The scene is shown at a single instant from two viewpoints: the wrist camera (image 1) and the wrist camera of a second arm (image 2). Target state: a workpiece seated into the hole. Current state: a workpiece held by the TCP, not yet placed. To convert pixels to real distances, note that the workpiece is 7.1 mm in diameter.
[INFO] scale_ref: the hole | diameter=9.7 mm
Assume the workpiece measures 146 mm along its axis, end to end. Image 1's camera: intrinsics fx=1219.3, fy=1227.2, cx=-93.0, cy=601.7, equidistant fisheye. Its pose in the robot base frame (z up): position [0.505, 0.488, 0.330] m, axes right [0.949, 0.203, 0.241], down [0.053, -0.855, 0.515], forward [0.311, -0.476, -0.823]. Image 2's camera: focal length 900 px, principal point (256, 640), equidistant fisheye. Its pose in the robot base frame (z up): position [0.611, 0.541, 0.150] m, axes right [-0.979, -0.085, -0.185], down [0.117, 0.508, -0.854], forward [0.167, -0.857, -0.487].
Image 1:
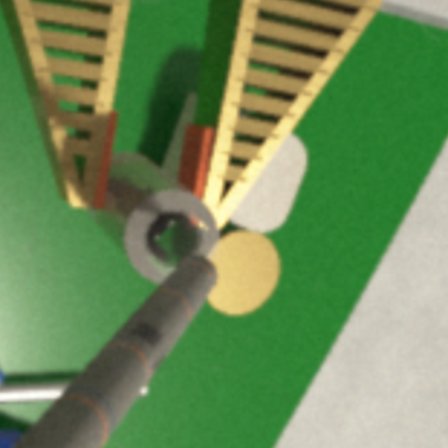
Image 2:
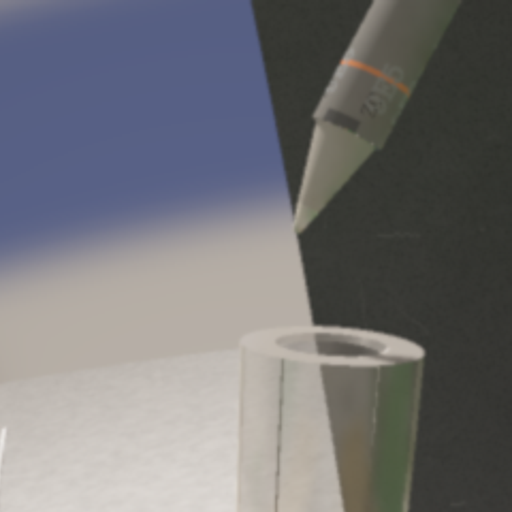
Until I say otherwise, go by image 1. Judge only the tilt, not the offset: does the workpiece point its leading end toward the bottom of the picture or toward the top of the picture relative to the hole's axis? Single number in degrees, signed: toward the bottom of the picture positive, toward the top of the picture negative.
1

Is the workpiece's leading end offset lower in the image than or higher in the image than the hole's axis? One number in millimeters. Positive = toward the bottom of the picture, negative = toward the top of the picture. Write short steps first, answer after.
Leading end at (206, 262), hole at (172, 238)
Gap along the axis ≈ 10.8 mm
Pushed straight in, it lands at (191, 248)
Its miss has a component of 10.0 px toward the bottom of the picture
Scale that way ≈ 5.29 px/mm
Offset = 10.0 / 5.29 = 1.9 mm
Final answer: 1.9

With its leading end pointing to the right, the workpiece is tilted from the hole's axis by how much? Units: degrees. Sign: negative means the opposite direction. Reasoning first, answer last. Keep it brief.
Leading end at (206, 262)
50 mm back along its center line: (151, 331)
If it were straight, that would be at (297, 350)
The difference has a component of 138.1 px to the left
At about 6.87 px/mm, that's 138.1 / 6.87 = 20.1 mm
Its tail end leans asin(20.1 / 50) = 24° that way, so its leading end points to the right
Final answer: 24
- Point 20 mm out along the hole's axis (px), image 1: (199, 264)
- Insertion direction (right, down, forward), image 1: [-0.03, -0.49, 0.87]
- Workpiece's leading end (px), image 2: (295, 232)
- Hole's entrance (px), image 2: (332, 344)
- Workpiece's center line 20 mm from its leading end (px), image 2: (388, 54)
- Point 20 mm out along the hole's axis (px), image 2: (343, 141)
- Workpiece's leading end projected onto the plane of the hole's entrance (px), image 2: (291, 339)

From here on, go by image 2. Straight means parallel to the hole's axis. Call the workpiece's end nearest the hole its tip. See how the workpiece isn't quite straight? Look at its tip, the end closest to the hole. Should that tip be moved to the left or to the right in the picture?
Right

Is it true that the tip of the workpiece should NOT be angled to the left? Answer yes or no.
yes
